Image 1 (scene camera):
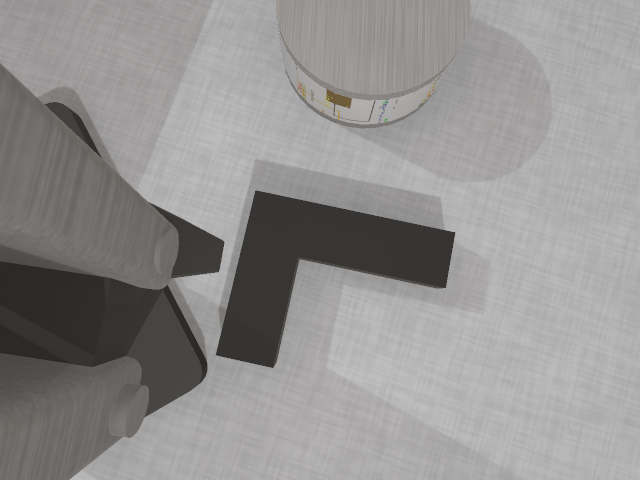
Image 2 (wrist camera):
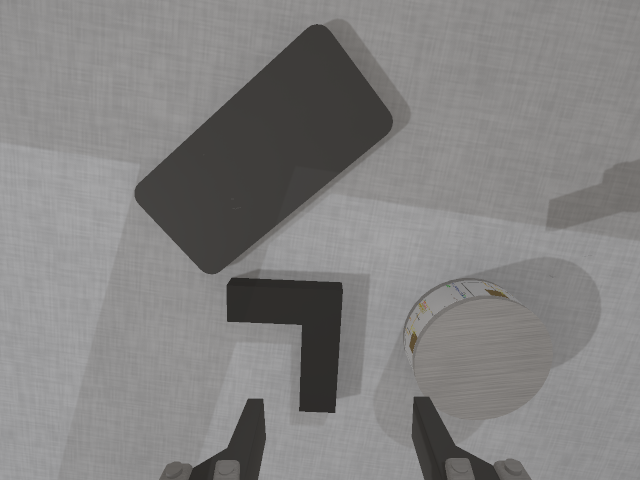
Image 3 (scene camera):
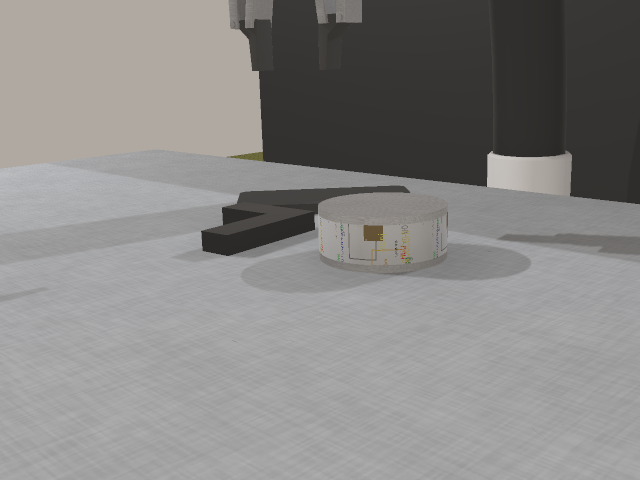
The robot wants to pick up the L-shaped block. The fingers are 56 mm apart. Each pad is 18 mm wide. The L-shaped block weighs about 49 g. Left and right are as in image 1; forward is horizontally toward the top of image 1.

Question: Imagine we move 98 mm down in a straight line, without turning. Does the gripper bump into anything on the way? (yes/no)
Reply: no
